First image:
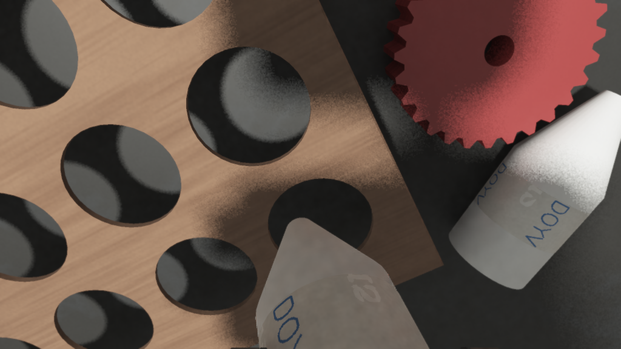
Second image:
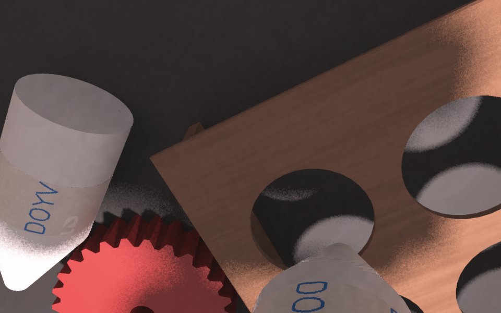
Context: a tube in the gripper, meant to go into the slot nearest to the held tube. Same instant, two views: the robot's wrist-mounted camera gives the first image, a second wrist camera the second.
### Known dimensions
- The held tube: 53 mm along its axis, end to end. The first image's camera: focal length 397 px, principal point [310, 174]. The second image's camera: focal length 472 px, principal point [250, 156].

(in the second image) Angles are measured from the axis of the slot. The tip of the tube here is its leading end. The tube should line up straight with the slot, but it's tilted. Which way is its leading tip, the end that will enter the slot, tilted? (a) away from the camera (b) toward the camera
a
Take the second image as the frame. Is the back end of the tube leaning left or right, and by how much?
Left, 9°
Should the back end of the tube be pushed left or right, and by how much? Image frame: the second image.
Right, 9°
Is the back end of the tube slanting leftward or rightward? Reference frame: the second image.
It slants leftward.
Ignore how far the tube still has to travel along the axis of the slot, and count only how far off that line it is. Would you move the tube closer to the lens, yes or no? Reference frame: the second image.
Yes
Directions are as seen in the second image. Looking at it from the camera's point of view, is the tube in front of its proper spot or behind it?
behind
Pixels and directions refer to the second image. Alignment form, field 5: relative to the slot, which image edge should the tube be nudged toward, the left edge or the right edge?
Left edge
